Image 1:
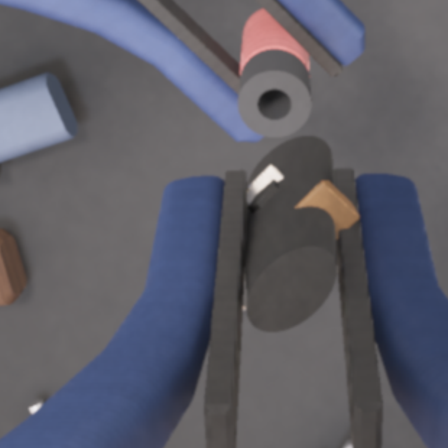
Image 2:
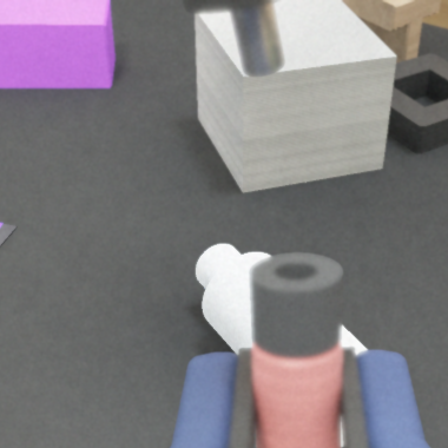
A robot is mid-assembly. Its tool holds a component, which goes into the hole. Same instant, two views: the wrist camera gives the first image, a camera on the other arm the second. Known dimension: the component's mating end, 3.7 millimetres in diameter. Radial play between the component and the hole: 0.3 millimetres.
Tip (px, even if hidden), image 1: [287, 164]
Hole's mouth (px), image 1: [274, 104]
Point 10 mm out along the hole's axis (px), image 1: [274, 140]
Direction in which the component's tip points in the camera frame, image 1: [-0.01, -0.24, 0.97]
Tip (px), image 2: [264, 67]
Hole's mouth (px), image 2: [295, 271]
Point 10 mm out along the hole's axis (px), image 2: [294, 172]
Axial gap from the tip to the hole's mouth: 20 mm
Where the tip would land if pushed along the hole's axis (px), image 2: [270, 273]
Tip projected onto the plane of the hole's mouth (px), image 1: [287, 90]

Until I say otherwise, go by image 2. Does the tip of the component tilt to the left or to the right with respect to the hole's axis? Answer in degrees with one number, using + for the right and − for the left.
10

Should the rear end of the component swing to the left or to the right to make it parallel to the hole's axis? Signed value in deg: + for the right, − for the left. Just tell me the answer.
10

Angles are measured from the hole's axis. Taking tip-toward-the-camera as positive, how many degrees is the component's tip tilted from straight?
-10 degrees

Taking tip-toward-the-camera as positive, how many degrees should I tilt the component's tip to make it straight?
10 degrees

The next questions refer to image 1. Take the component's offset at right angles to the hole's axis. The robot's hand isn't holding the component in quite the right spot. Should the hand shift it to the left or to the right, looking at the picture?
It should shift it to the left.
